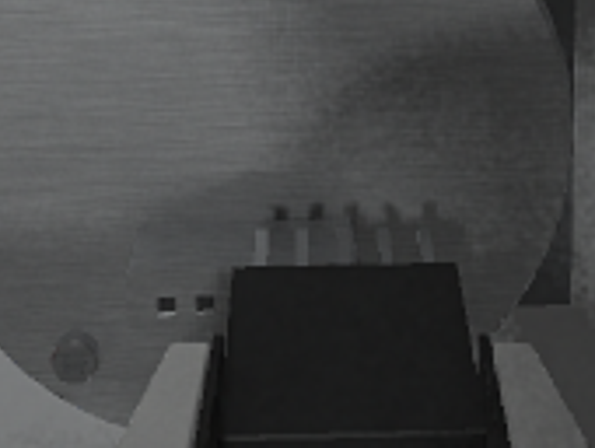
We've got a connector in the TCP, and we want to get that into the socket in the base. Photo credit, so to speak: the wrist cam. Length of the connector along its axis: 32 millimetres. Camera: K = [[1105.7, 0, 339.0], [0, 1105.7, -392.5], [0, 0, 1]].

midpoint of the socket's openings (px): x=243, y=303
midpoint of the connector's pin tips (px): x=342, y=233
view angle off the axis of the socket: 38 deg
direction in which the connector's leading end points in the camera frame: [-0.03, -0.15, 0.99]
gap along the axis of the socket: 7 mm
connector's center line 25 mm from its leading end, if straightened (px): x=356, y=392
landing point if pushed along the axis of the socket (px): x=339, y=200
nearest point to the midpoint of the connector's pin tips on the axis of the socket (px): x=241, y=340

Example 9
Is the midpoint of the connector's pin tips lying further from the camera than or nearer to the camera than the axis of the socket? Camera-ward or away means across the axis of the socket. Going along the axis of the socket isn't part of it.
nearer

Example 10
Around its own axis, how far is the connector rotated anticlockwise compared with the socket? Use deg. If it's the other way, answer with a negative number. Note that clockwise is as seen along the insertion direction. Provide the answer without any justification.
0

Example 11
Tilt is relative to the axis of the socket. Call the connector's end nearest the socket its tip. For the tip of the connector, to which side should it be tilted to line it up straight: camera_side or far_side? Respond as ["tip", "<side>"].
["tip", "far_side"]

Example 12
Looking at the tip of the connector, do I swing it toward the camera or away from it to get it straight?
Away

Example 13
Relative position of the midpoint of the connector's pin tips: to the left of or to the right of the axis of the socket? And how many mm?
right, 13 mm

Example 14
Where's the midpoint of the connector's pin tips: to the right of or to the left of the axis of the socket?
right
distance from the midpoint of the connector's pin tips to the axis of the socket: 19 mm
